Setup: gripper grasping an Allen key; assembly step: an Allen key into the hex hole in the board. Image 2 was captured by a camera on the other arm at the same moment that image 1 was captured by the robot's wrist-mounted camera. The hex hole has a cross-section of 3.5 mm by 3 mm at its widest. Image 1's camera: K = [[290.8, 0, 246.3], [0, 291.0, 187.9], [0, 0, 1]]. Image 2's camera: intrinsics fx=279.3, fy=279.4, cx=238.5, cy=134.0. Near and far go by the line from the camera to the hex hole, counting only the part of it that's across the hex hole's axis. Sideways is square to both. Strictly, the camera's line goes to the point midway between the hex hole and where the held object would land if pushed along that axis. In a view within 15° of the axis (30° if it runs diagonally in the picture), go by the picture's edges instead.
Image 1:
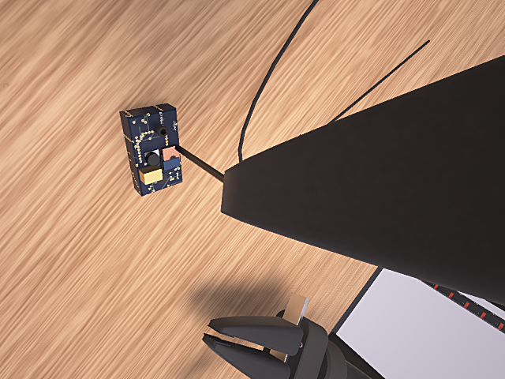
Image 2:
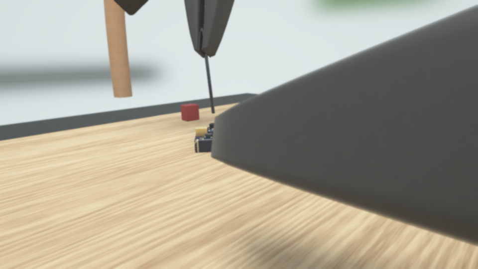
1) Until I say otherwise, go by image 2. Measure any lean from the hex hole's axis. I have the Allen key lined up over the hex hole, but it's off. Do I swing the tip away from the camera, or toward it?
Away from the camera.
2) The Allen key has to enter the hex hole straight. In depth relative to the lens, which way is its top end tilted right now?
Away from the lens
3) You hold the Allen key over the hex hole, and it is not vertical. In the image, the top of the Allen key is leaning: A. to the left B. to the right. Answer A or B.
A
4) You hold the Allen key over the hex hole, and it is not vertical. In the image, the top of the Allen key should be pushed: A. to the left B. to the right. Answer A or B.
B
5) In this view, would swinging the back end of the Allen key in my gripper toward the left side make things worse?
Yes
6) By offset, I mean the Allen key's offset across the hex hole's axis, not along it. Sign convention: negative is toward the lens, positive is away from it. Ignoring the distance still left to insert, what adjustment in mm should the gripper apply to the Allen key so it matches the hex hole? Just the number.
5.2
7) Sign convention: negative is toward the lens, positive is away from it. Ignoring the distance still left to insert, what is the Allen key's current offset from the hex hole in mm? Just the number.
-5.2
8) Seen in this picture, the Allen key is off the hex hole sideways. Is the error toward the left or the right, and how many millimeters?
Toward the right, 1.6 mm
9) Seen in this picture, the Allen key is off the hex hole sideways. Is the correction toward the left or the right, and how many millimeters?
Toward the left, 1.6 mm
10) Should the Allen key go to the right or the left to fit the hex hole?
It should go to the left.
